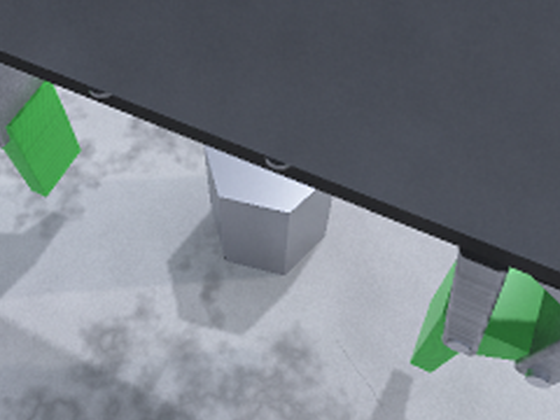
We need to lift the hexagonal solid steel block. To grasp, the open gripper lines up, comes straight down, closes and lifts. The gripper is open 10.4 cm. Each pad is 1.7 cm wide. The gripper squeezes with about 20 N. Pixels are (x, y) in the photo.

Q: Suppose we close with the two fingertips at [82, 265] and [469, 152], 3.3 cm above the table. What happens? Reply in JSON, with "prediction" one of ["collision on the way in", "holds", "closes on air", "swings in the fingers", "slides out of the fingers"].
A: {"prediction": "holds"}
